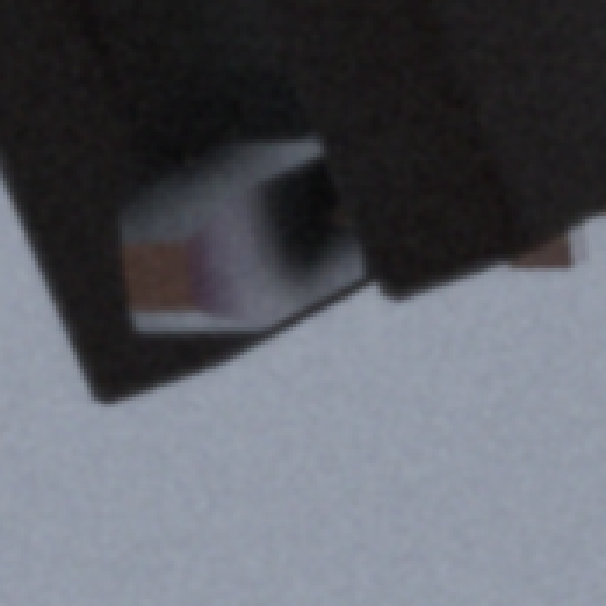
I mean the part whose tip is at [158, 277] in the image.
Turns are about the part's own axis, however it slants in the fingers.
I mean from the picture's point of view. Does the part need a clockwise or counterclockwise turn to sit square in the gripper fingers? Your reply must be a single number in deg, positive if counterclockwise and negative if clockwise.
17
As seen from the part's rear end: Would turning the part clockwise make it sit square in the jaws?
Yes
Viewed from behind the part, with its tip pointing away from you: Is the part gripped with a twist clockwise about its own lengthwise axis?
No
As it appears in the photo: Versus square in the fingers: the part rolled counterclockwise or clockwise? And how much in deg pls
Clockwise, 17°
